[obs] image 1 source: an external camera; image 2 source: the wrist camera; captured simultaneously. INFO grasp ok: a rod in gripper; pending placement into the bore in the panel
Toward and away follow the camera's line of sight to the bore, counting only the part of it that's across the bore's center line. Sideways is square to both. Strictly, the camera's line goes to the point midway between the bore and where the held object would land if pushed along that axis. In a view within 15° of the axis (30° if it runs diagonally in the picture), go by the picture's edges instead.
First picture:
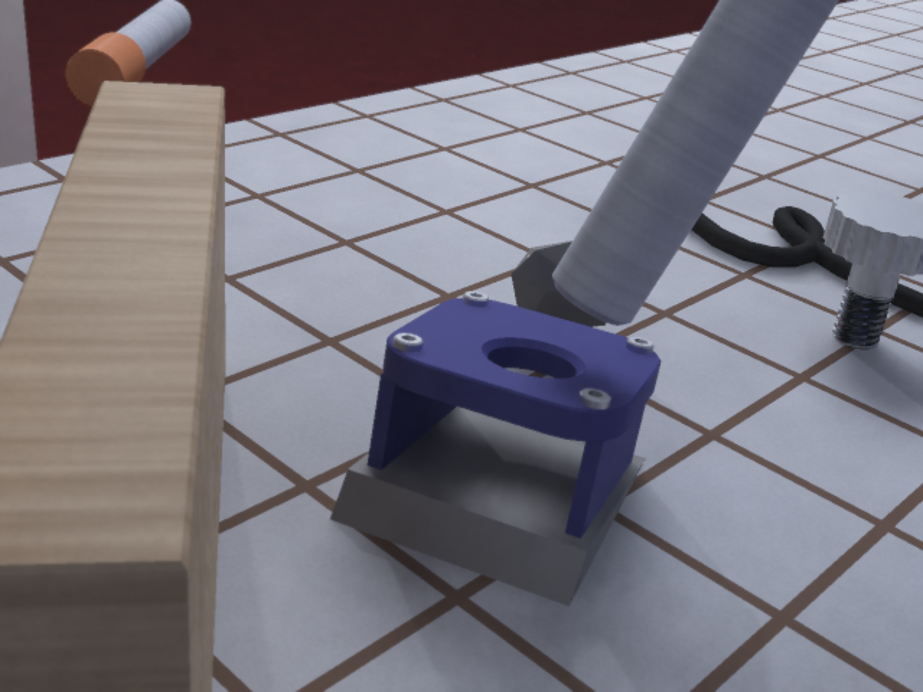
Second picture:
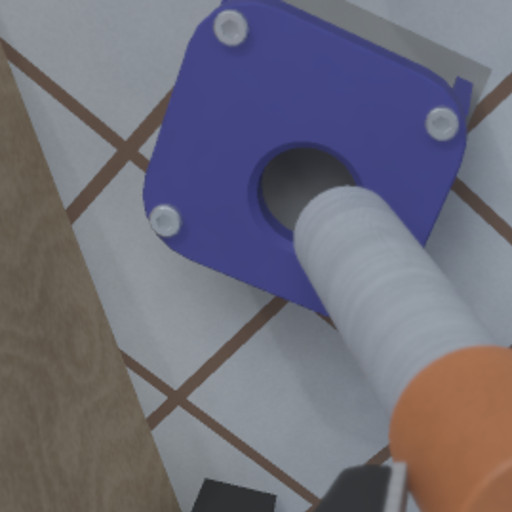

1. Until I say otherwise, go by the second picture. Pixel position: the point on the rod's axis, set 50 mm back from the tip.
x=434, y=367

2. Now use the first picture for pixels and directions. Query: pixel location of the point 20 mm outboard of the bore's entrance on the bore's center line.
x=554, y=253

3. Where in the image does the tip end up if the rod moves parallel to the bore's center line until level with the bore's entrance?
x=574, y=366

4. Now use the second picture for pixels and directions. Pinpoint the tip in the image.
x=344, y=234

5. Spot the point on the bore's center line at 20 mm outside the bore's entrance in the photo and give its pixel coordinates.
x=287, y=242

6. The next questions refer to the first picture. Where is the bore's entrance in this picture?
x=533, y=357

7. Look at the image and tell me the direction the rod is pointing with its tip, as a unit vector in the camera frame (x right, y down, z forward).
[-0.49, 0.82, 0.30]

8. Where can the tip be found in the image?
x=588, y=304

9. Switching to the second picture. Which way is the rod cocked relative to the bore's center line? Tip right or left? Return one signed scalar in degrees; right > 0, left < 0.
-18.1

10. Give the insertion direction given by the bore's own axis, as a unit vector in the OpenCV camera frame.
[0.00, -0.49, 0.87]

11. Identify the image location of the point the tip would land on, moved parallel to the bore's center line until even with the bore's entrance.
x=353, y=209

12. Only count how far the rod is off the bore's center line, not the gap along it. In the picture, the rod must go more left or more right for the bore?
More left

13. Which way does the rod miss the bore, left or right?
right

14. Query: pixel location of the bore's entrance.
x=306, y=200

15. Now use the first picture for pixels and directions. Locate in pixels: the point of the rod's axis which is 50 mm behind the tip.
x=746, y=52

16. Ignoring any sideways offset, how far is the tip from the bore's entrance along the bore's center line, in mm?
12.1 mm
